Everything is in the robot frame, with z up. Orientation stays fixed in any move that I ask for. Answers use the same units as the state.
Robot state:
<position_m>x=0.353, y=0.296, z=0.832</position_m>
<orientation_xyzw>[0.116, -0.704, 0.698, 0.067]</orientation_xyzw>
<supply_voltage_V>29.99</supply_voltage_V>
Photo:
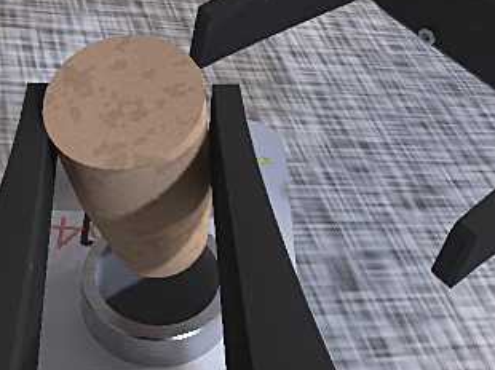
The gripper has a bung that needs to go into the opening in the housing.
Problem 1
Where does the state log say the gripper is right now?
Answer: x=0.353, y=0.296, z=0.832

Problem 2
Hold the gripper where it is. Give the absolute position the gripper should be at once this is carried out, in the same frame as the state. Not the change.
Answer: x=0.353, y=0.296, z=0.832

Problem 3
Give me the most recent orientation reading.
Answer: [0.116, -0.704, 0.698, 0.067]
